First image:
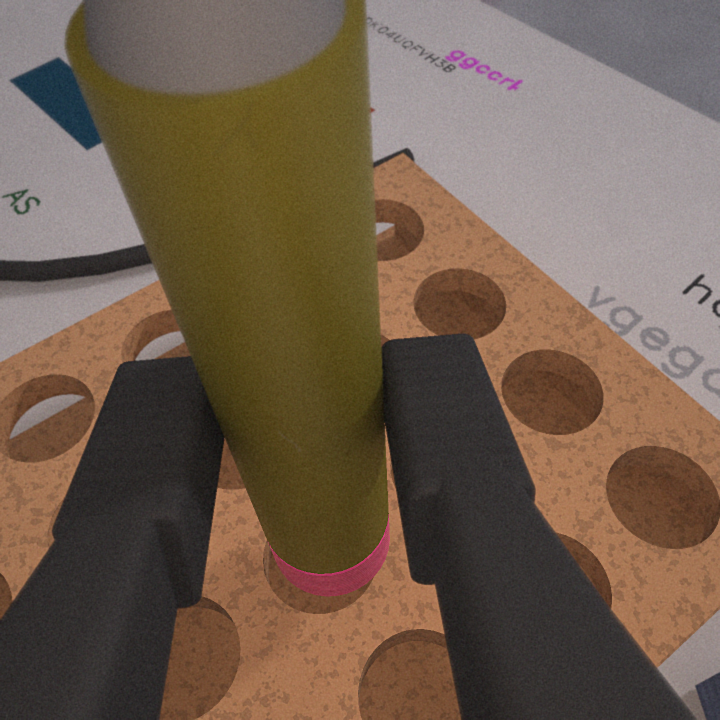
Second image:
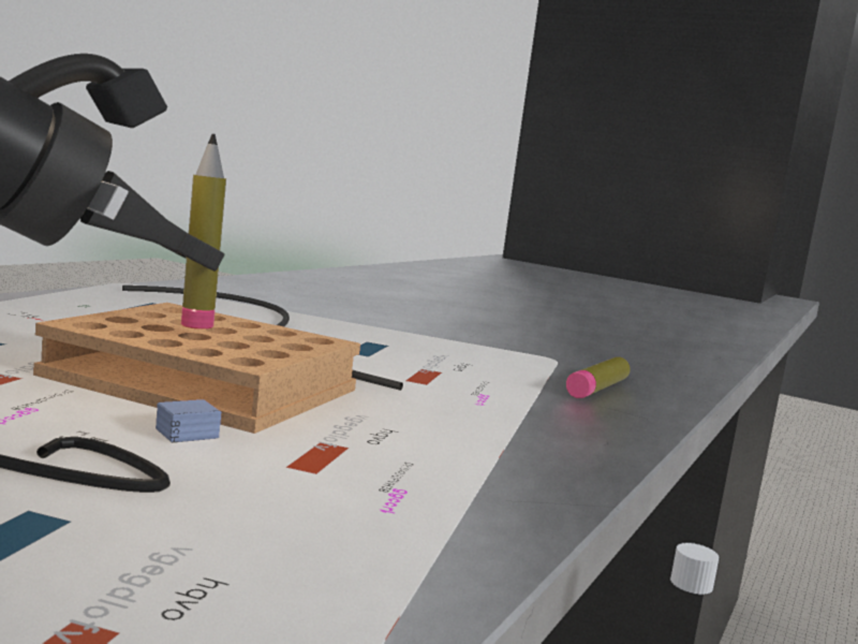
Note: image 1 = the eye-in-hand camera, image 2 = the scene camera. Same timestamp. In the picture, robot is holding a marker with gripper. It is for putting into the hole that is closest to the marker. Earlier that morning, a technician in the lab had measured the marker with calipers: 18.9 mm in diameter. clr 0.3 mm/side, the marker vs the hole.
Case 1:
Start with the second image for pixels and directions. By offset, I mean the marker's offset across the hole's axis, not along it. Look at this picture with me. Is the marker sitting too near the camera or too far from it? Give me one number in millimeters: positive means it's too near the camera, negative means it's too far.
+2 mm

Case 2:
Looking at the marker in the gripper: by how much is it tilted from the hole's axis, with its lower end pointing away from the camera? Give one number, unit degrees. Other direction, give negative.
-2

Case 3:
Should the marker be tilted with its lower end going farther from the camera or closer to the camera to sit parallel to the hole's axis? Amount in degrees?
farther, 2°
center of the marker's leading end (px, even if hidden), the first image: (331, 539)
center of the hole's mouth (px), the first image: (320, 555)
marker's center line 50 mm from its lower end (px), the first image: (292, 362)
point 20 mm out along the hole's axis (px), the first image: (311, 508)
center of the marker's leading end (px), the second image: (197, 326)
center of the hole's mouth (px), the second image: (194, 336)
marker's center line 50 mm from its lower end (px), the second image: (204, 242)
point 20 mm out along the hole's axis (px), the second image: (197, 303)
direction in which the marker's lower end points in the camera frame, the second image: [-0.12, 0.98, 0.15]
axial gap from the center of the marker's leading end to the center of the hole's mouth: 7 mm
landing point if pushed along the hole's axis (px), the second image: (196, 337)
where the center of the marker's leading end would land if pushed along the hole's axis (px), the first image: (333, 553)
